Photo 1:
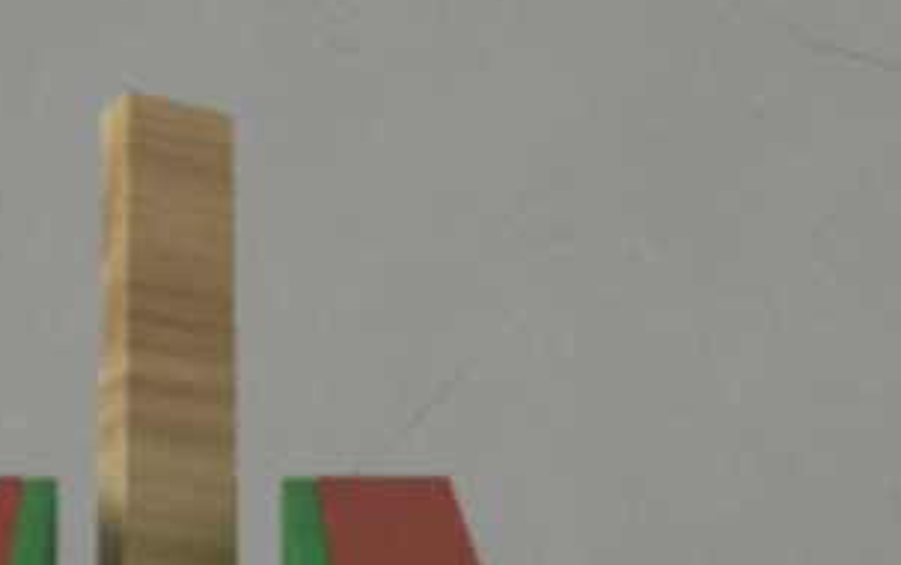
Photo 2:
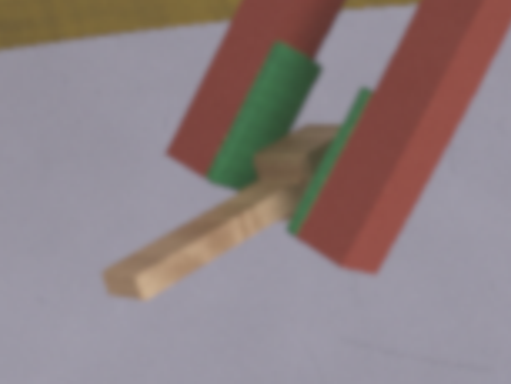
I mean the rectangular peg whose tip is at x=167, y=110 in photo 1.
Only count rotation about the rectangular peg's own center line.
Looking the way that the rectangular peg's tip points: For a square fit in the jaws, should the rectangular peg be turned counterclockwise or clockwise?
Counterclockwise
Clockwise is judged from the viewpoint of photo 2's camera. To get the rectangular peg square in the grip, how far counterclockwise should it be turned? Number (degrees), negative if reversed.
-29
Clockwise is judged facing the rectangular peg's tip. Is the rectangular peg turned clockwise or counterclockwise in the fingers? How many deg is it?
Counterclockwise, 29°
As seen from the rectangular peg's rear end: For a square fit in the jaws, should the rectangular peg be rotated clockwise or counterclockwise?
Counterclockwise
